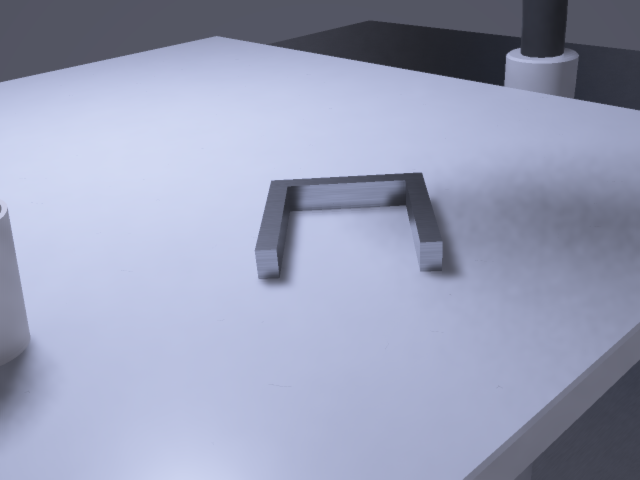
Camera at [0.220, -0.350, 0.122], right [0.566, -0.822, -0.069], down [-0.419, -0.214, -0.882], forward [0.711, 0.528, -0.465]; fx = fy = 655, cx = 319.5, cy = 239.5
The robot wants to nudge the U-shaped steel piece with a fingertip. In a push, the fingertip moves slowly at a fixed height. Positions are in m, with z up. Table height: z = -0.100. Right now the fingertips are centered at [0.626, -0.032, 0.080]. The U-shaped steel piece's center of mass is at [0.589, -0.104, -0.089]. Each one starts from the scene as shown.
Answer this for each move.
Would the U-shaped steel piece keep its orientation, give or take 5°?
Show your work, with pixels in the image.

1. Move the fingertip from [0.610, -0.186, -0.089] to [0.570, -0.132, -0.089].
Center of mass: [347, 212]
Path: [461, 222] to [365, 230]
Looking along the push, its line passes 0.032 m left of the center of mass.
Pushing on the left turns it clockwise.
Answer: No.

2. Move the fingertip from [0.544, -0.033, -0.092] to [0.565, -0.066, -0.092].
Center of mass: [347, 212]
Path: [236, 221] to [289, 218]
Looking along the push, its line passes 0.001 m left of the center of mass.
That leaves almost no lever to turn it.
Answer: Yes.
